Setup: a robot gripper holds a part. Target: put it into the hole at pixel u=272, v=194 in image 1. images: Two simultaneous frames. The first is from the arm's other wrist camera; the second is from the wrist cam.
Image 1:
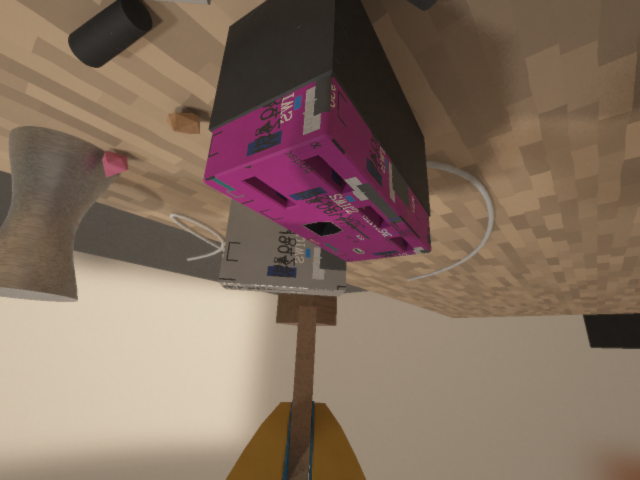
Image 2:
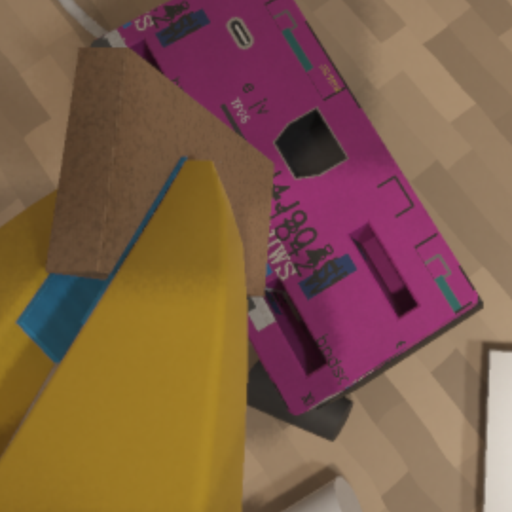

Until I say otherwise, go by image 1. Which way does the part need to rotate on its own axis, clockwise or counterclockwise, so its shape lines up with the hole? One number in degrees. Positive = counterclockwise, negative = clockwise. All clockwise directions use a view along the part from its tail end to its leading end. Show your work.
Across its leading end, its midline runs from (300, 310) to (316, 311)
Matched to the hole, that would run from (302, 311) to (315, 311)
So it's rolled about 33° clockwise
Answer: 33
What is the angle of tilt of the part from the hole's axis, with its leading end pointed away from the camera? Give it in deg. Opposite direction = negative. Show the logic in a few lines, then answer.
Leading end at (308, 311)
30 mm back along its center line: (303, 405)
If it were straight, that would be at (303, 405)
The difference has a component of 0.0 px away from the camera
At about 0.57 px/mm, that's 0.0 / 0.57 = 0.0 mm
Its tail end leans asin(0.0 / 30) = 0° that way
Answer: 0
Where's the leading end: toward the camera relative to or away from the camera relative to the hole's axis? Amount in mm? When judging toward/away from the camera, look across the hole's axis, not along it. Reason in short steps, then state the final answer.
Leading end at (308, 311), hole at (272, 194)
Gap along the axis ≈ 43.8 mm
Pushed straight in, it lands at (315, 200)
Its miss has a component of 1.8 px away from the camera
Scale that way ≈ 1.15 px/mm
Offset = 1.8 / 1.15 = 1.6 mm
Answer: away, 1.6 mm
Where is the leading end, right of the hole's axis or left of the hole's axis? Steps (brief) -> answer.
Leading end at (308, 311), hole at (272, 194)
Gap along the axis ≈ 43.8 mm
Pushed straight in, it lands at (315, 200)
Its miss has a component of 43.4 px right
Scale that way ≈ 2.52 px/mm
Offset = 43.4 / 2.52 = 17.2 mm
Answer: right
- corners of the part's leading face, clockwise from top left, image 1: (299, 306), (316, 306), (316, 315), (302, 314)
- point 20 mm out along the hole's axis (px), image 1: (266, 242)
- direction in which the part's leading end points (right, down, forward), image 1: [0.05, -0.94, 0.34]
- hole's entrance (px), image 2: (382, 269)
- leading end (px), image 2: (255, 228)
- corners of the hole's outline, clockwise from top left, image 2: (347, 234), (367, 222), (417, 305), (397, 318)
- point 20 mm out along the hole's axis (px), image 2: (367, 260)
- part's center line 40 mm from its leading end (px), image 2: (131, 174)
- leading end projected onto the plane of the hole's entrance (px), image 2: (318, 256)
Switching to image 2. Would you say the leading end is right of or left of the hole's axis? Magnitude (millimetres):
left, 16.9 mm
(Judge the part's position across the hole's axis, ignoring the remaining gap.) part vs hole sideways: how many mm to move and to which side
16.9 mm, right
